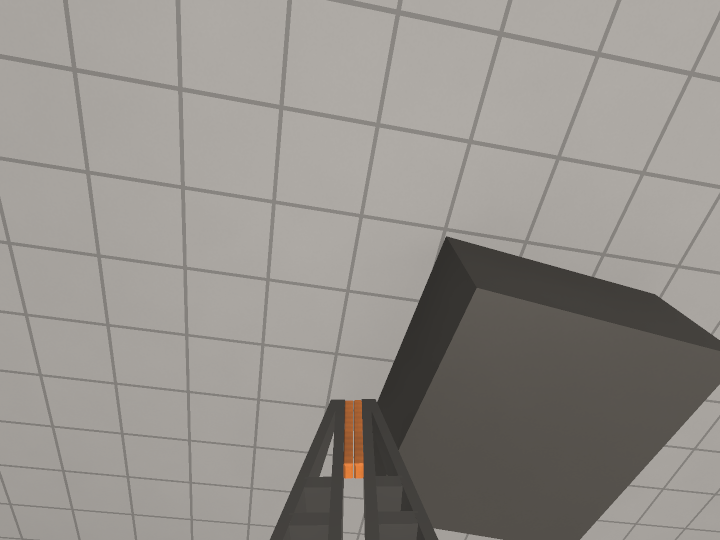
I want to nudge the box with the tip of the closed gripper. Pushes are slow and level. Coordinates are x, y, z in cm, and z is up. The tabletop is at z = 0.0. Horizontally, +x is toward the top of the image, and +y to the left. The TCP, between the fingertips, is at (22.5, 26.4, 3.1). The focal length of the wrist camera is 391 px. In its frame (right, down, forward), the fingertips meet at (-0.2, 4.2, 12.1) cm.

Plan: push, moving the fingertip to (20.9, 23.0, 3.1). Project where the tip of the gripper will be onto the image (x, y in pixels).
(457, 440)

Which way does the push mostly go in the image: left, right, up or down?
right

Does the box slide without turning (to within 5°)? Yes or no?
No

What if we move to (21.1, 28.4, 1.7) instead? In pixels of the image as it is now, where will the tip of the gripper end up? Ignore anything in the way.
(297, 405)

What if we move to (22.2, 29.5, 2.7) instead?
(257, 403)

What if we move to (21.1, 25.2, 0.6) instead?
(386, 383)
